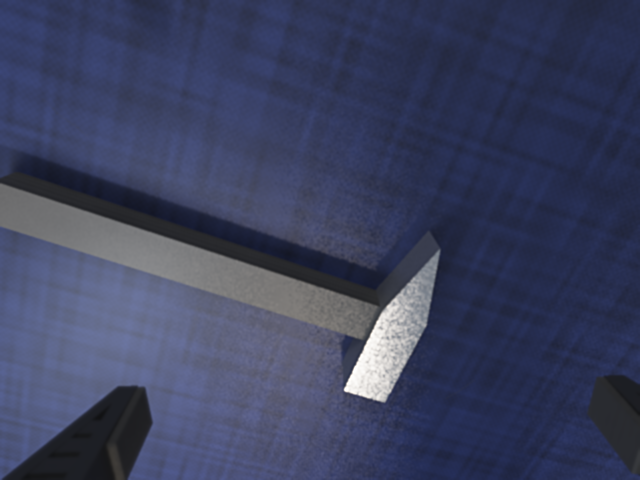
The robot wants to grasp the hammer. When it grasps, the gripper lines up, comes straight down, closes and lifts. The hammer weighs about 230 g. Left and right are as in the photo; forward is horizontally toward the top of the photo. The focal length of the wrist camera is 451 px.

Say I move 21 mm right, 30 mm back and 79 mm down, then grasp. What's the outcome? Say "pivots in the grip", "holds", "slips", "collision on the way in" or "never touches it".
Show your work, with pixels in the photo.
Open fingertips: (276, 324) and (519, 319)
Their height above the table: 24 mm
Way in: clear.
Between the pads: nothing. They close 4 mm short of it.
Answer: never touches it

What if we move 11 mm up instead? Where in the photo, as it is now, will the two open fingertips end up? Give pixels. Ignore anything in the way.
(131, 443) and (621, 432)

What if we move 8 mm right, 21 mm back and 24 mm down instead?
(215, 401) and (555, 394)
